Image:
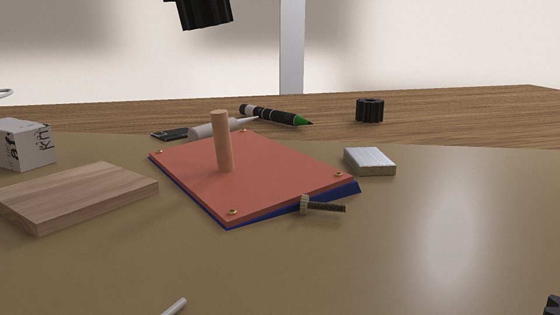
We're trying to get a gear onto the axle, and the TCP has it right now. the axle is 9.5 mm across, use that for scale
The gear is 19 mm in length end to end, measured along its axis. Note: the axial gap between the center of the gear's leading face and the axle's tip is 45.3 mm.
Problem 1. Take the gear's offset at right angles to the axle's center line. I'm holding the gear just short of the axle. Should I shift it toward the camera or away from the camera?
I should shift it away from the camera.
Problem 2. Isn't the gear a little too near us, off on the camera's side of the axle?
Yes
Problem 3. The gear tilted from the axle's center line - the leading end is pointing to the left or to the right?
right
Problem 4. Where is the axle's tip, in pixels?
(218, 111)
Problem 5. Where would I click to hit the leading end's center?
(208, 25)
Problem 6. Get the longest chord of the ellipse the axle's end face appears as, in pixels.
17
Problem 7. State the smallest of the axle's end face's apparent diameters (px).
4
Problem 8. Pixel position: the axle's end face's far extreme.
(218, 109)
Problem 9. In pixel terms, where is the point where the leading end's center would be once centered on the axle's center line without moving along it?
(207, 25)
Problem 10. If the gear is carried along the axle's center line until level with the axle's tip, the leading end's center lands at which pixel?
(219, 115)
